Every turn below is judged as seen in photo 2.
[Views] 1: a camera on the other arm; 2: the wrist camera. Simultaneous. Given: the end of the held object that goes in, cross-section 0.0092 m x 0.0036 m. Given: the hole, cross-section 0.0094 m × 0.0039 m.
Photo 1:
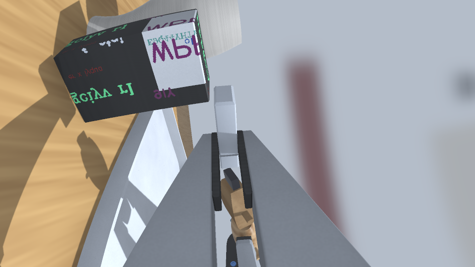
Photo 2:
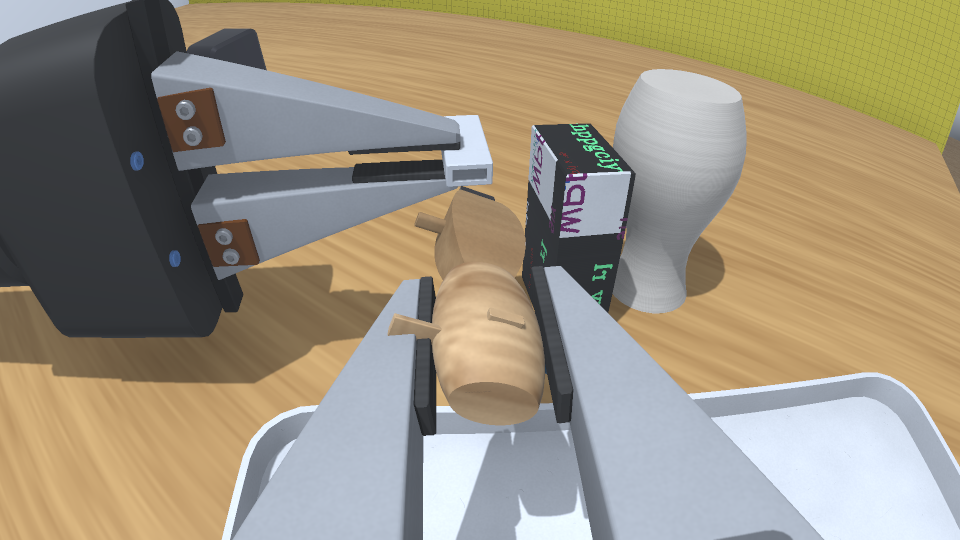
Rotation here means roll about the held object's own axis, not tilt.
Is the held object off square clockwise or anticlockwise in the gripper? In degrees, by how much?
clockwise, 26.7°

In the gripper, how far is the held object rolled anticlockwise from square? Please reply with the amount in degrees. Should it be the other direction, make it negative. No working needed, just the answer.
-26.7
